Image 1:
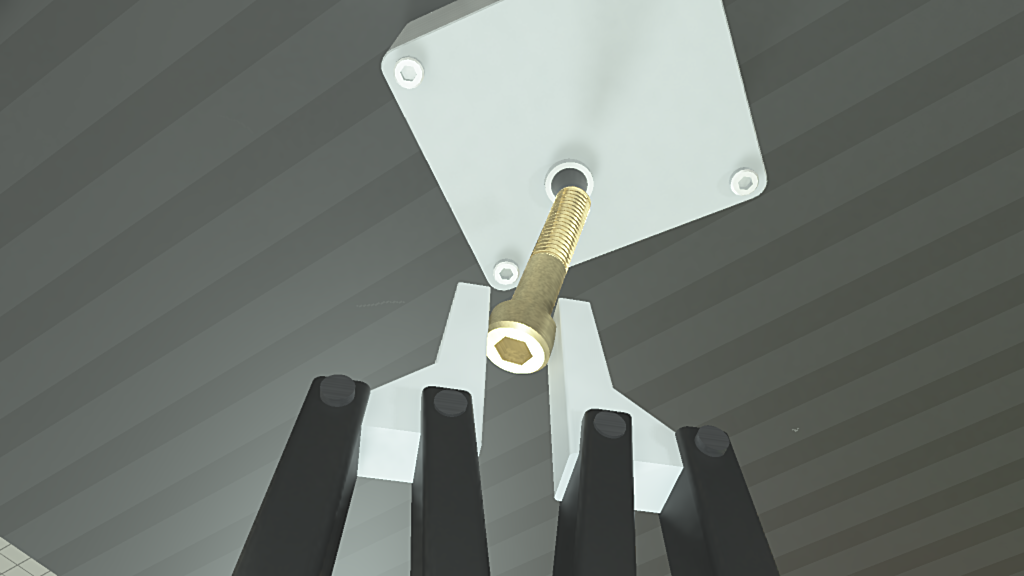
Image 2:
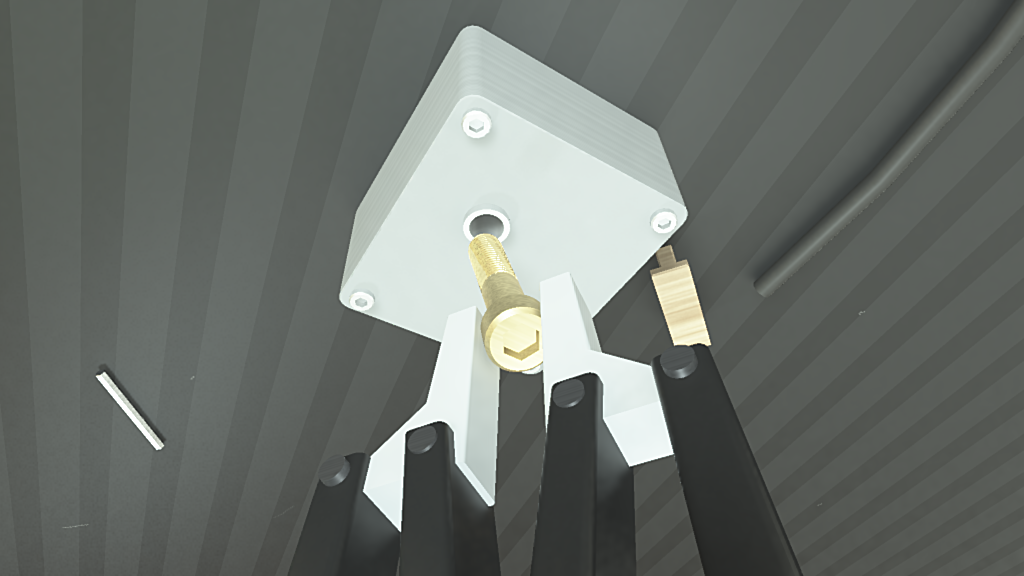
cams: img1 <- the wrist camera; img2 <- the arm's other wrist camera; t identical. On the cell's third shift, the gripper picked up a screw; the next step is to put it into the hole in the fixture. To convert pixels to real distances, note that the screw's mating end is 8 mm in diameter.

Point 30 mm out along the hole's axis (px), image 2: (488, 317)
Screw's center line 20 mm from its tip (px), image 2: (497, 281)
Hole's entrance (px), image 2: (486, 228)
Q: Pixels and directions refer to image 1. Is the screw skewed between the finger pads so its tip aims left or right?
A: Right
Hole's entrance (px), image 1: (569, 185)
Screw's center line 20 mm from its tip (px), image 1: (551, 255)
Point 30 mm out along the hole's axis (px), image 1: (582, 242)
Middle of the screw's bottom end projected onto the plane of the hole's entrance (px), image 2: (484, 227)
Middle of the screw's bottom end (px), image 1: (573, 200)
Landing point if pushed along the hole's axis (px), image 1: (570, 187)
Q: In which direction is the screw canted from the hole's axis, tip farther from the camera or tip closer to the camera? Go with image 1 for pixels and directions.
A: Closer
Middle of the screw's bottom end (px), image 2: (484, 249)
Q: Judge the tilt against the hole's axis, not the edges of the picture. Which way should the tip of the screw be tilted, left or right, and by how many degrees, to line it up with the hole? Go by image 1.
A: Left, 20 degrees
